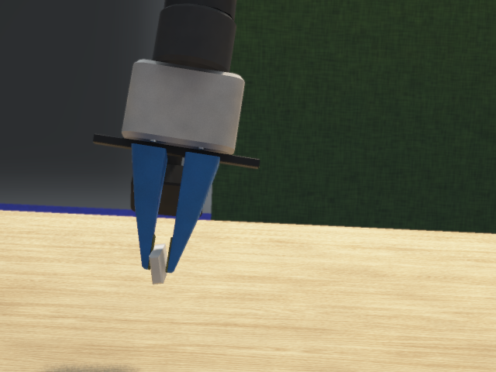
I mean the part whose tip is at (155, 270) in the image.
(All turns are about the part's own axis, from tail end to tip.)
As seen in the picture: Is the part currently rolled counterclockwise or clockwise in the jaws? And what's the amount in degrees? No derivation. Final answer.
16° counterclockwise
